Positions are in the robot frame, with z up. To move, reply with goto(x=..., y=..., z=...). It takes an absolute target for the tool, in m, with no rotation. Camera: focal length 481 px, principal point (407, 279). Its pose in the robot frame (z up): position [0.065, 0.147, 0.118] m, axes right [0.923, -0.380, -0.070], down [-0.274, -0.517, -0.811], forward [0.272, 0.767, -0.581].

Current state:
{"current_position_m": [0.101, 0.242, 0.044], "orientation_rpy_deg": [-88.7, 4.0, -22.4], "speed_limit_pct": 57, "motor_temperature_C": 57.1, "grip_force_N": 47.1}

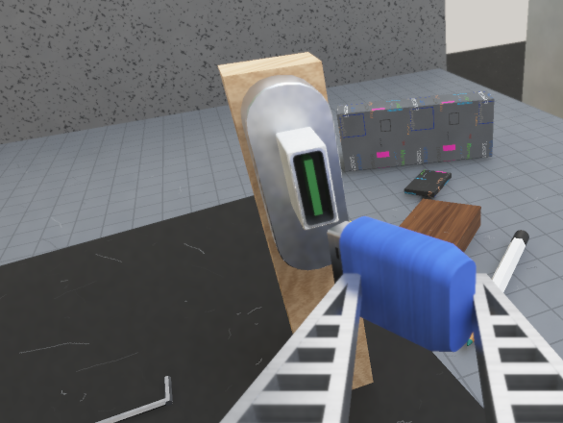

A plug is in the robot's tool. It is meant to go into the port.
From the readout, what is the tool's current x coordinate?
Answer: 0.101 m
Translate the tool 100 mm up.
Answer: goto(x=0.101, y=0.242, z=0.144)
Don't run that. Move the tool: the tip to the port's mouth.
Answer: goto(x=0.100, y=0.257, z=0.060)
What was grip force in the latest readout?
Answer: 47.1 N
